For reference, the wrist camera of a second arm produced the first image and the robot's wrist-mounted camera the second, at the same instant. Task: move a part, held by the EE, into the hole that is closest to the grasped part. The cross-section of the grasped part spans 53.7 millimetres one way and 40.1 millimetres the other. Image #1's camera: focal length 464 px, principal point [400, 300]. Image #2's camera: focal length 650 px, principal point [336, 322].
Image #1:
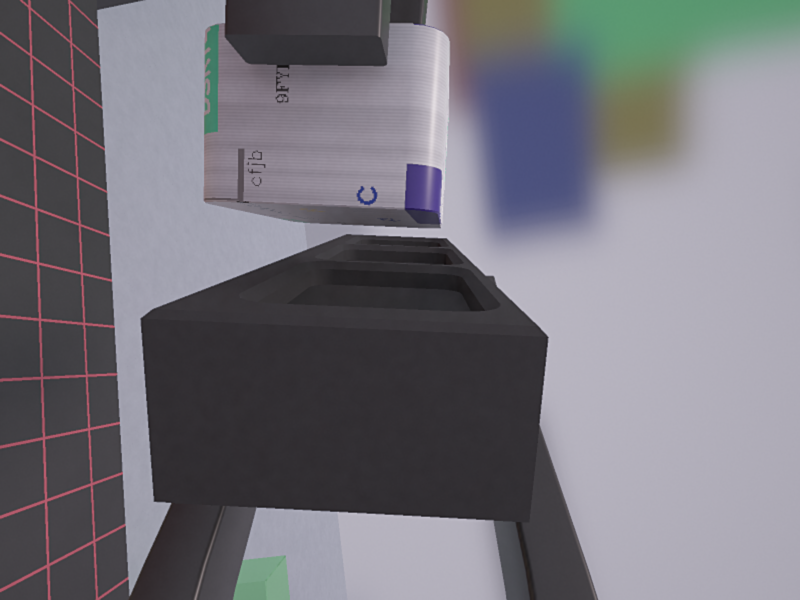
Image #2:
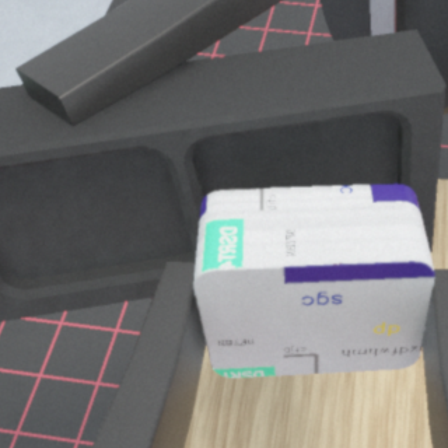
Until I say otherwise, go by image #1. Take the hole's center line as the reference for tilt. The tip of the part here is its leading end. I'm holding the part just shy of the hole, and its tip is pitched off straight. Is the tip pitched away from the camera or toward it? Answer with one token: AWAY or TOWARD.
TOWARD
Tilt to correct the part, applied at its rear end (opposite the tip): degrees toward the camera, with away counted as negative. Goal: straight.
5°
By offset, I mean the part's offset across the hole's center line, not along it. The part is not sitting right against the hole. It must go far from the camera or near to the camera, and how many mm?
Near to the camera, by 2 mm.
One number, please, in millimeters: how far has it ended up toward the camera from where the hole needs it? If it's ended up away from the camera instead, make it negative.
-2 mm
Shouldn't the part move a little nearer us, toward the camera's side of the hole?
Yes
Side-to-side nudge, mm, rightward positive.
7 mm
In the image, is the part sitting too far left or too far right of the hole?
Left
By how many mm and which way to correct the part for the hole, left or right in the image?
7 mm right
